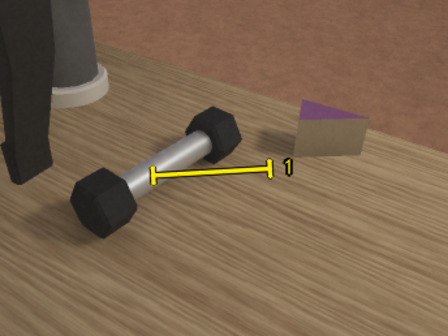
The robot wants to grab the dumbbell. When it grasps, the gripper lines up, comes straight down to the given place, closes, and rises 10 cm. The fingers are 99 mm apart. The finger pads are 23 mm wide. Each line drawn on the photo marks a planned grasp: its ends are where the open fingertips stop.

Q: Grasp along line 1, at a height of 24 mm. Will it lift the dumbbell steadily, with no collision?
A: No.
